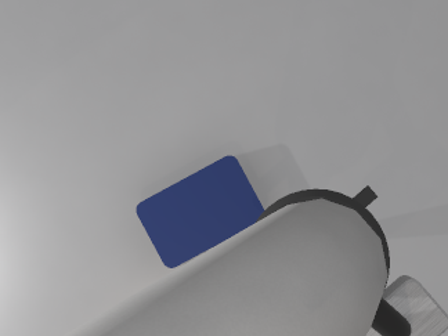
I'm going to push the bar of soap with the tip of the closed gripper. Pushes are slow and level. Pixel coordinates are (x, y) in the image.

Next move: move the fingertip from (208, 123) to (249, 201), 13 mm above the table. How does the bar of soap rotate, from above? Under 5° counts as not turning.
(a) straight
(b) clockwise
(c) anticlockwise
b
